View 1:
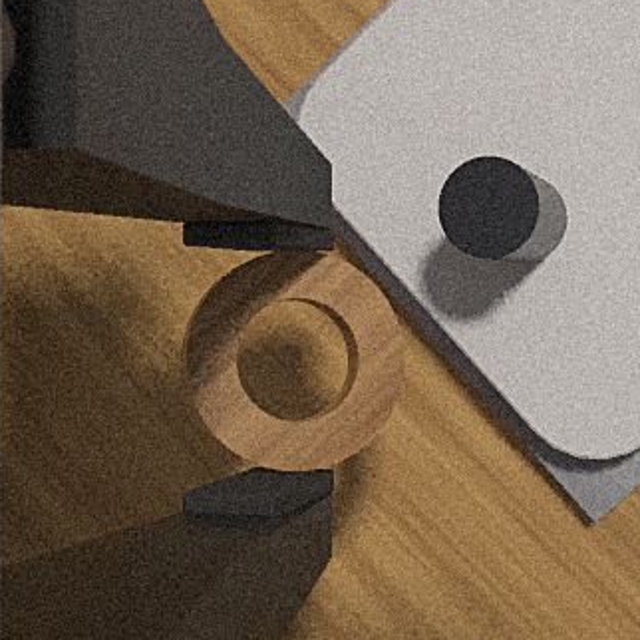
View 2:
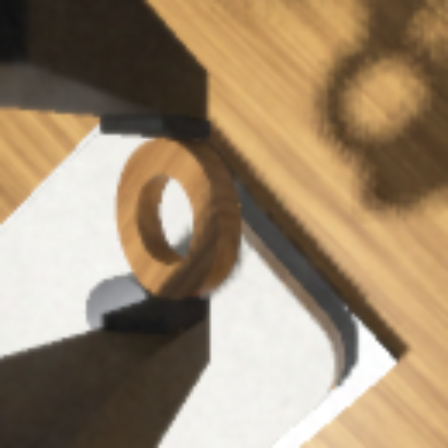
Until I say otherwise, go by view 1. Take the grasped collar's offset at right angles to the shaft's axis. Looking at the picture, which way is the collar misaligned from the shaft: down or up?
Down
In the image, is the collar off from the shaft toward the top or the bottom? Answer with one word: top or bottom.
bottom
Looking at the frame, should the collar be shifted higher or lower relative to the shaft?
Higher
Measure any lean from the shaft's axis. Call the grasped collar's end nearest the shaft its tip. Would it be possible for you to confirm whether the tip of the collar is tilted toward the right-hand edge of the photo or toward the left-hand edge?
It is tilted toward the left-hand edge.
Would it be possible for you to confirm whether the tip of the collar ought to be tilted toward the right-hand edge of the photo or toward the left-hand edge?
It ought to be tilted toward the right-hand edge.
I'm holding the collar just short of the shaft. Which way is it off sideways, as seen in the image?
Left.
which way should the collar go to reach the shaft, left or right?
right
